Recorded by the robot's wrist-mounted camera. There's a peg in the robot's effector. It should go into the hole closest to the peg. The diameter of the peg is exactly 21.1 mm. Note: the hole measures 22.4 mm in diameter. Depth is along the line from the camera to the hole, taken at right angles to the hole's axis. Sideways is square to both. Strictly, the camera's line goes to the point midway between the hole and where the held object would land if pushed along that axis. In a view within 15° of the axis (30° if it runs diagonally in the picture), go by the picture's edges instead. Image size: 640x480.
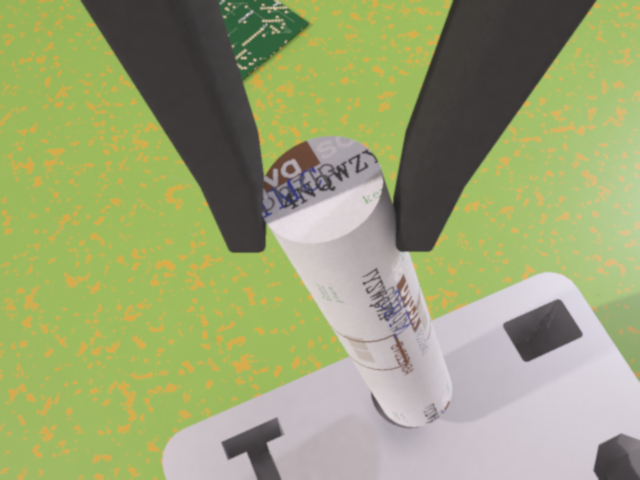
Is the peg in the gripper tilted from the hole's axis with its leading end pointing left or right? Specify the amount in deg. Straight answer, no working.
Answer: right, 15°
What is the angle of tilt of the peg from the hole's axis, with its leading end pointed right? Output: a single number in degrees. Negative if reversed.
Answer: +15
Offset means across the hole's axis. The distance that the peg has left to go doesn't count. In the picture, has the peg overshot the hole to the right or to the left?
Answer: It has overshot to the right.
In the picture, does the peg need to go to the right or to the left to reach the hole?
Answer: It needs to go to the left.
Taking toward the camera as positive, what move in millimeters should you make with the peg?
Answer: -3.5 mm
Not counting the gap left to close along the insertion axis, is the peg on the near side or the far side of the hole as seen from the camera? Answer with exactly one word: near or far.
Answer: near
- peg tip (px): (414, 389)
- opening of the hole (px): (407, 391)
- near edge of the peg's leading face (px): (400, 424)
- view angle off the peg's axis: 20°
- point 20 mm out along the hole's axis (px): (415, 372)
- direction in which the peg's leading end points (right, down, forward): [0.26, 0.49, 0.83]
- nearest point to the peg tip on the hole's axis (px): (413, 376)
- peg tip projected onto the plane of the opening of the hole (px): (408, 404)
